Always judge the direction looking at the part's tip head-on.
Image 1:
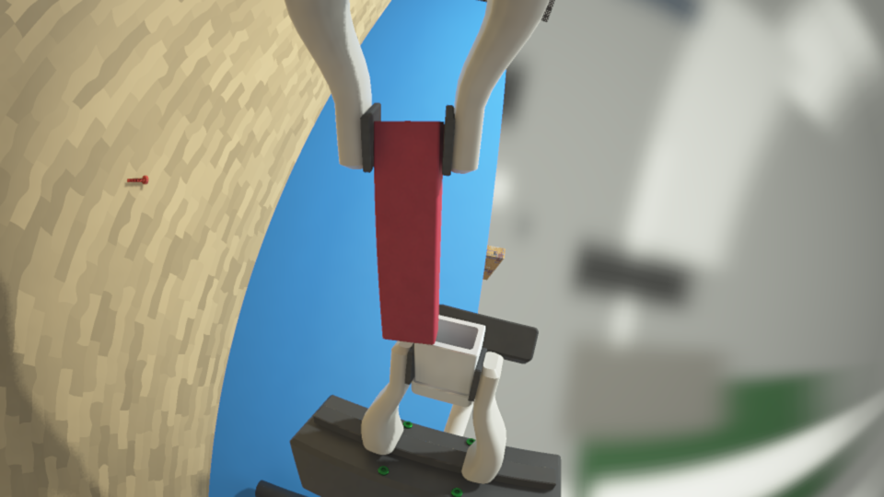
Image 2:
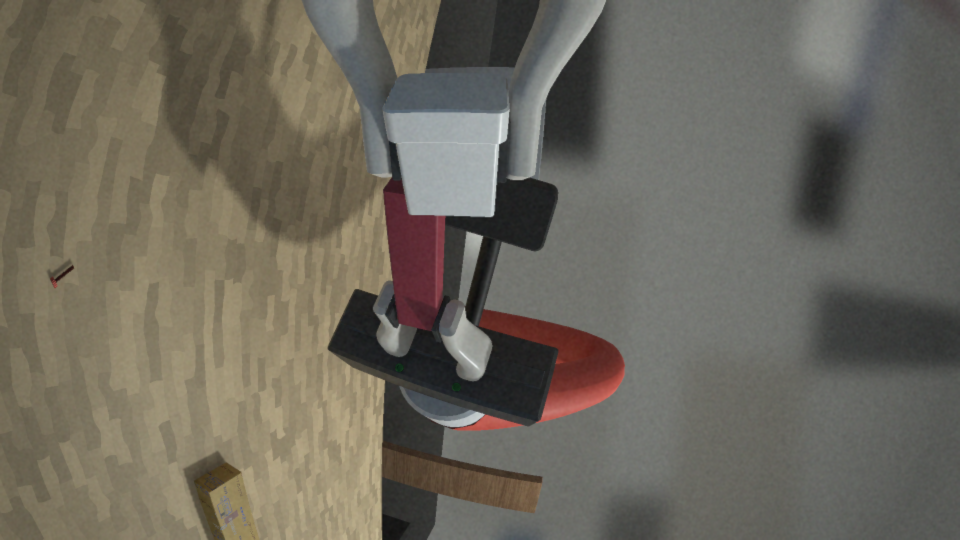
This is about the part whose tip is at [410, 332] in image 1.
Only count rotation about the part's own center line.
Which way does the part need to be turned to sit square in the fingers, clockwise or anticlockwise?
clockwise
